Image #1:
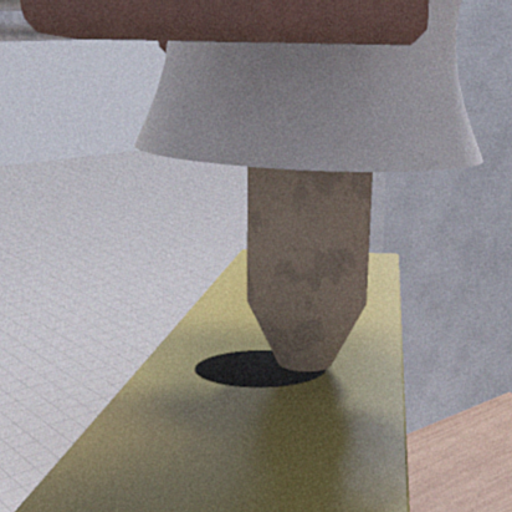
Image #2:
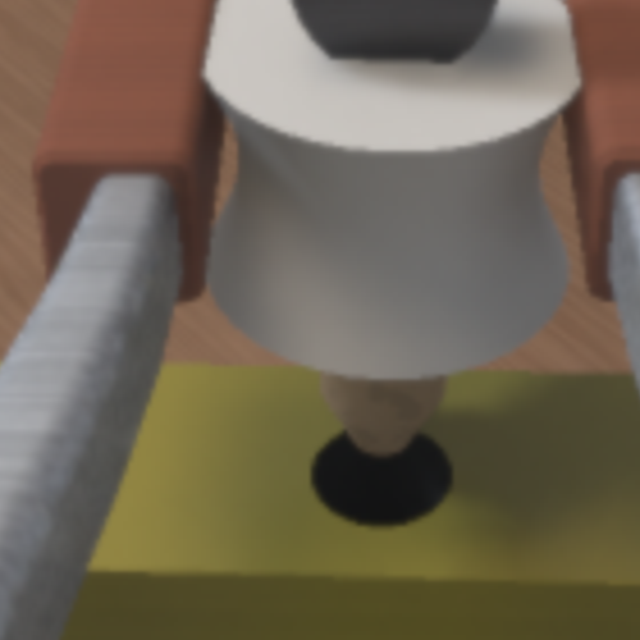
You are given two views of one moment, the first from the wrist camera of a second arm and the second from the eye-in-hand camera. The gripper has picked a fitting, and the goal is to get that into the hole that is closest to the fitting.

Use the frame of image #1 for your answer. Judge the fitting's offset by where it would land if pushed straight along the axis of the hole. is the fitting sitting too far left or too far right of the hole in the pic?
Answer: too far right
